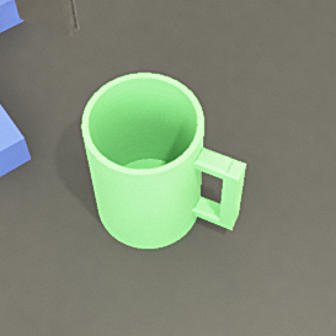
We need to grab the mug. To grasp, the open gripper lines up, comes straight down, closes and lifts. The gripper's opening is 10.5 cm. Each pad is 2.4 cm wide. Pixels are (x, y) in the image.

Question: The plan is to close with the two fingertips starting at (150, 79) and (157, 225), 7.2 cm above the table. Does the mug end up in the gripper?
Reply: Yes.
